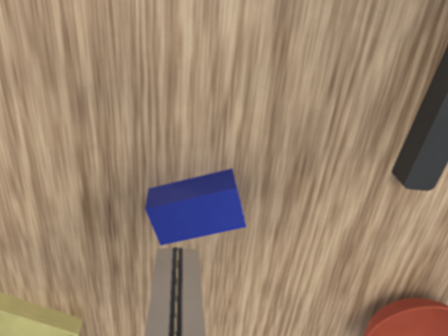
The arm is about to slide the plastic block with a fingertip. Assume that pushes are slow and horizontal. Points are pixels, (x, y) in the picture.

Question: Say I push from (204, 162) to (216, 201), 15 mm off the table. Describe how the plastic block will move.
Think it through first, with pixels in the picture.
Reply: In the picture, it goes mostly down.
The center of mass is at (196, 207).
The push's line passes right of the center of mass.
Pushing down, right of the center of mass, turns it clockwise.
Answer: It slides, and turns clockwise by about 25° (seen from above).
